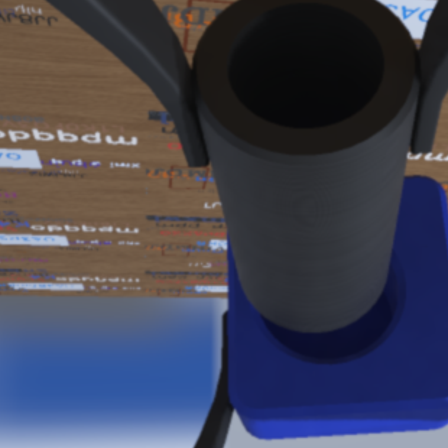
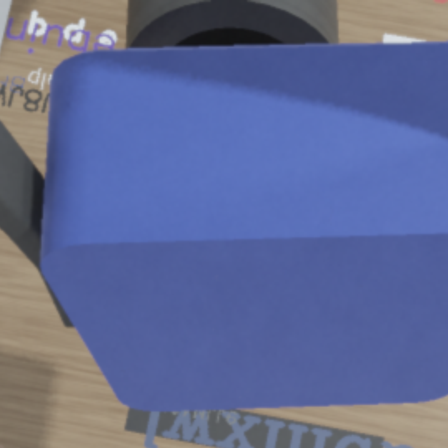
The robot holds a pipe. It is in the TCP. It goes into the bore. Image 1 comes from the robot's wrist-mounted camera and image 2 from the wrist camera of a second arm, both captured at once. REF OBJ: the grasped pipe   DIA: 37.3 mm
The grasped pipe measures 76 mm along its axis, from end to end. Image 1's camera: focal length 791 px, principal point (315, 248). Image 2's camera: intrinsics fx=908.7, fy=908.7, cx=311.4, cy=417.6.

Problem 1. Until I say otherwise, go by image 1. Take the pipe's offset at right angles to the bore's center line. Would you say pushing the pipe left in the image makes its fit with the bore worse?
Yes

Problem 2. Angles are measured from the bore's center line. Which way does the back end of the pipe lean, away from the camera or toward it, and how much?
Away from the camera, 2 degrees.

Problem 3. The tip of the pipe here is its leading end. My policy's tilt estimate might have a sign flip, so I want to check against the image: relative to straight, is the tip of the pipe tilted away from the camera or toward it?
The tip is tilted toward the camera.
